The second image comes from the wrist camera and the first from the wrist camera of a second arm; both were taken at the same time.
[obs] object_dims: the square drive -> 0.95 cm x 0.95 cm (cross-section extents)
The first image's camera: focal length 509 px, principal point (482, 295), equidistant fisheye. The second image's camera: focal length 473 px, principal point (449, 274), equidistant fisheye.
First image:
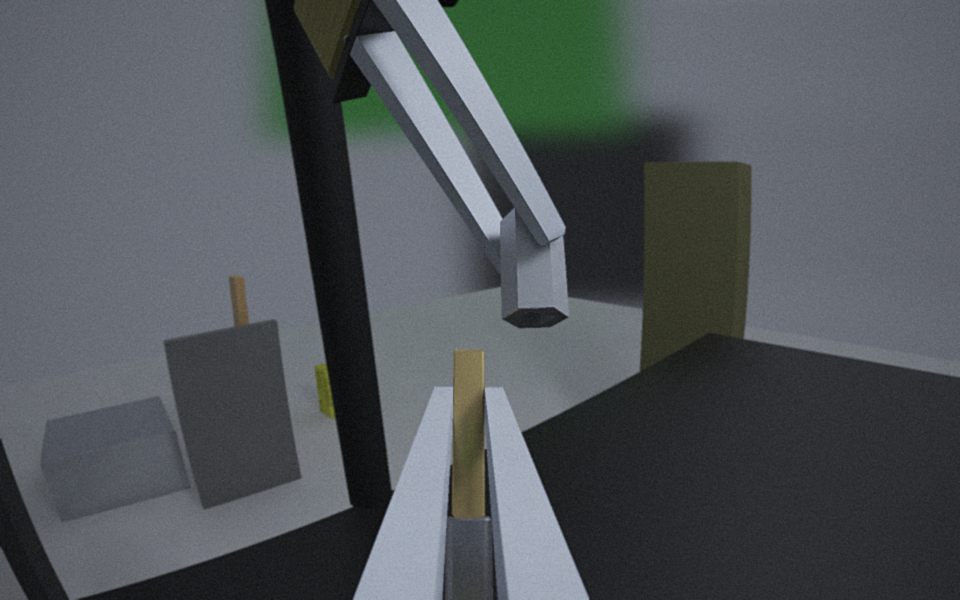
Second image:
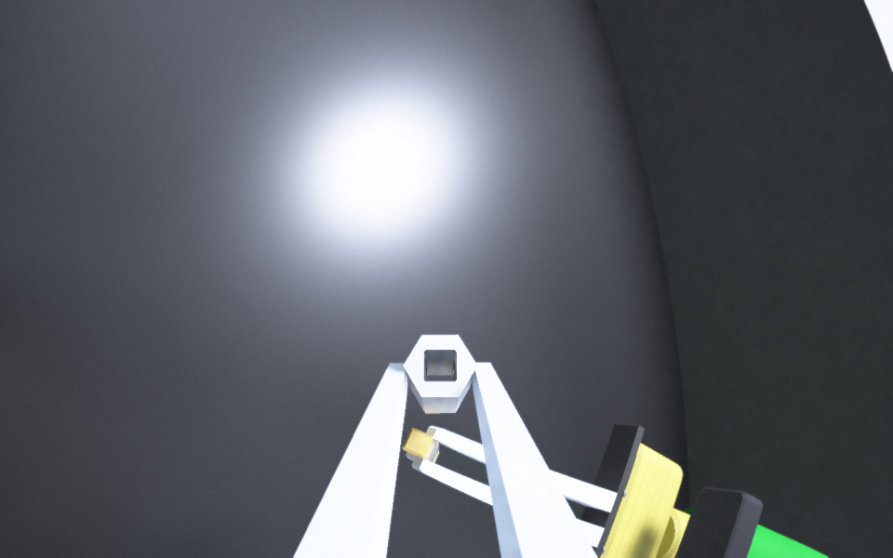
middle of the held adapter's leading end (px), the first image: (535, 318)
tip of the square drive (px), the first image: (468, 352)
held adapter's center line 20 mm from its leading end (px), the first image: (532, 263)
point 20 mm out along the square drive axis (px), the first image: (469, 294)
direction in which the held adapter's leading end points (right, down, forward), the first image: [0.00, 0.92, -0.38]
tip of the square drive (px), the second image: (417, 442)
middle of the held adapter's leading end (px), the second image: (440, 388)
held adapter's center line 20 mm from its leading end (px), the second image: (440, 377)
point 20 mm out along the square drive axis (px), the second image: (415, 438)
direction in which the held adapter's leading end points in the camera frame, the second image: [-0.02, 0.41, 0.91]
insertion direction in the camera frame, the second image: [-0.02, 0.41, 0.91]
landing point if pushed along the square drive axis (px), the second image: (439, 393)
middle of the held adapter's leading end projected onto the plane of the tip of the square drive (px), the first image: (536, 352)
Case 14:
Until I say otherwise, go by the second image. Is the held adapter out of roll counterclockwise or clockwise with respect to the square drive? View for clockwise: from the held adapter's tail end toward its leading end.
counterclockwise
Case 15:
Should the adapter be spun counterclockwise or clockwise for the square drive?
Clockwise
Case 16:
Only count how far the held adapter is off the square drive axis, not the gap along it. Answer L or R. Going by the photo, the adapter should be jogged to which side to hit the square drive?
L
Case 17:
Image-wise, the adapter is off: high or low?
High
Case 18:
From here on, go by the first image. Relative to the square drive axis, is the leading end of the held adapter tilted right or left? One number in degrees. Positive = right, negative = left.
0
